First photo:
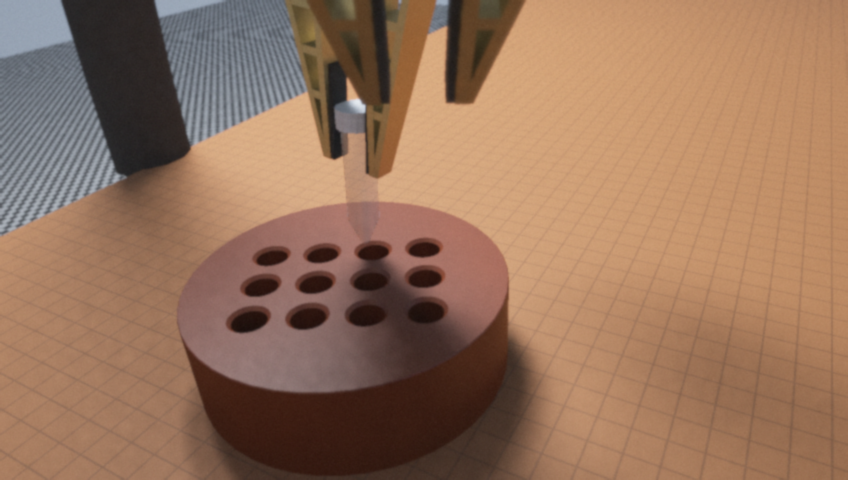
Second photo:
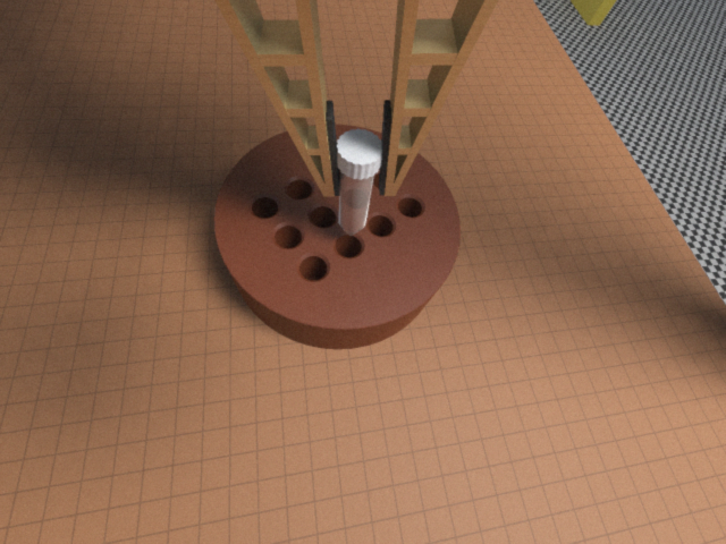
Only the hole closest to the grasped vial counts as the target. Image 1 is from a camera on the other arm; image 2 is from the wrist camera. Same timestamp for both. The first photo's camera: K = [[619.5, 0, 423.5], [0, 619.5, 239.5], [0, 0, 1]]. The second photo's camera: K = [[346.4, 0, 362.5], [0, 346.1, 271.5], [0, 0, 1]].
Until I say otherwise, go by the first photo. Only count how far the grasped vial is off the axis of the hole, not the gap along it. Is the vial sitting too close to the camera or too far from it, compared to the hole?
Too close
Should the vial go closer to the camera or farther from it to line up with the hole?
Farther
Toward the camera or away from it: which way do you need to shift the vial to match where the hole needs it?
Away
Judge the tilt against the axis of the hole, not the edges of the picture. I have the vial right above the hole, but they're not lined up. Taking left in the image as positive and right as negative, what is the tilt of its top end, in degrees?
-2.5°
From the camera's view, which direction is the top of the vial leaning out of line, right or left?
Right
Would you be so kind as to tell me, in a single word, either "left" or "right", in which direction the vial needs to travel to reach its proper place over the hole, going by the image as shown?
right
